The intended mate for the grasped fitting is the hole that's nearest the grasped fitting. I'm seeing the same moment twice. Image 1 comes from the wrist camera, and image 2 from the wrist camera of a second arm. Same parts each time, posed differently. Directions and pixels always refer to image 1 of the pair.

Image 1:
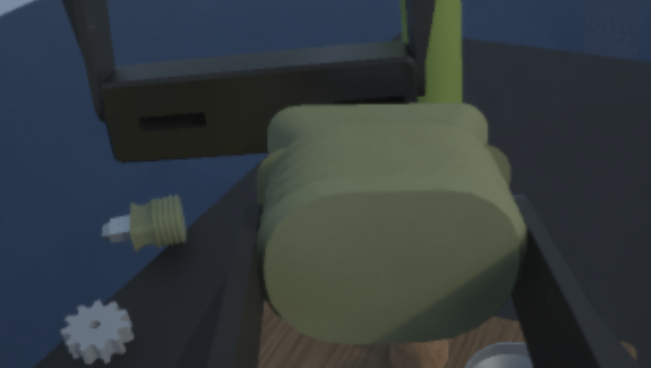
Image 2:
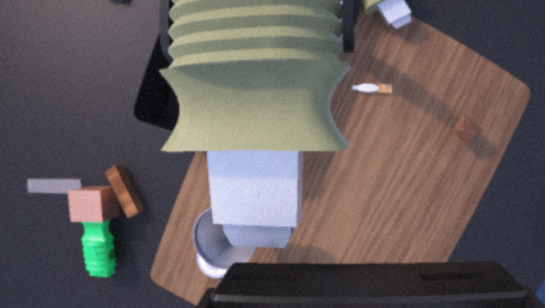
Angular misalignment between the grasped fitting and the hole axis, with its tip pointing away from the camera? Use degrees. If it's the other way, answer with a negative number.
1

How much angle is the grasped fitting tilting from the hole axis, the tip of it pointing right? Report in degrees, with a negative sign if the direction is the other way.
1

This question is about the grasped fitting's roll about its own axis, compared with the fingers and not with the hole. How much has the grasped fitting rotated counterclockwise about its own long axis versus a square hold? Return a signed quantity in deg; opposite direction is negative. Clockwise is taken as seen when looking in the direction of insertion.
0
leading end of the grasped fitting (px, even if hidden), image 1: [371, 109]
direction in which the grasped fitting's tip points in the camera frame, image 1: [0.05, -0.35, 0.94]

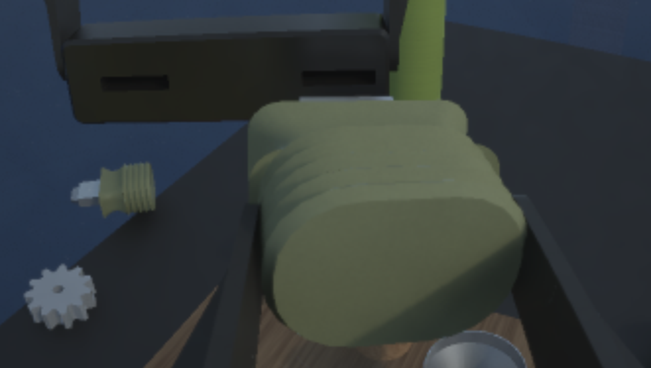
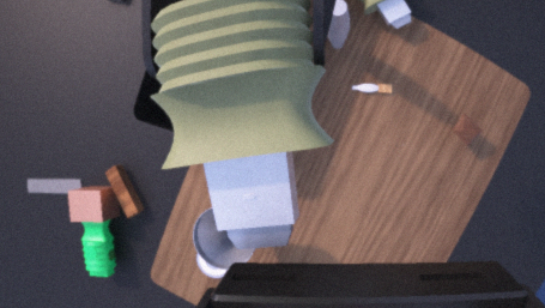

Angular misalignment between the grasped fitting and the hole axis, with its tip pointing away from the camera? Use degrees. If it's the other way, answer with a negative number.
-1

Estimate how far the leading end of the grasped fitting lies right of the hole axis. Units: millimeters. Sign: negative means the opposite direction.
0

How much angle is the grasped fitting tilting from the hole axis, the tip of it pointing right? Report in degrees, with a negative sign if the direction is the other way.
-7

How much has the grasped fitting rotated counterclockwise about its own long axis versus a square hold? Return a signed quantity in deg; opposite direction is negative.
-4
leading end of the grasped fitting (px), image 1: [341, 101]
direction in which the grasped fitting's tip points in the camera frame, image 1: [-0.08, -0.39, 0.92]

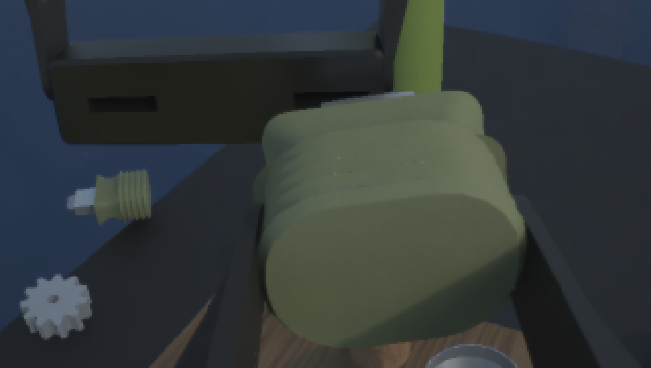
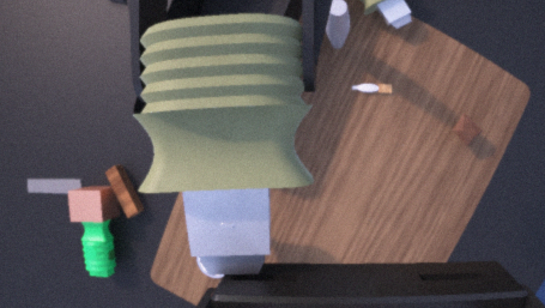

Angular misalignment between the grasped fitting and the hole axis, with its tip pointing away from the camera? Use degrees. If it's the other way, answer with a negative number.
0

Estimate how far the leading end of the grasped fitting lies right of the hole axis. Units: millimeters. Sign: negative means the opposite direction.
10

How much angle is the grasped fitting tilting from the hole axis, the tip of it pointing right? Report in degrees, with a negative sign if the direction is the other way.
0

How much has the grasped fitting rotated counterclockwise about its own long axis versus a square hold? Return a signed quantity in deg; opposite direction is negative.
7
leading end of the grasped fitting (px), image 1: [367, 101]
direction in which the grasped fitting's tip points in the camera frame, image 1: [0.03, -0.39, 0.92]
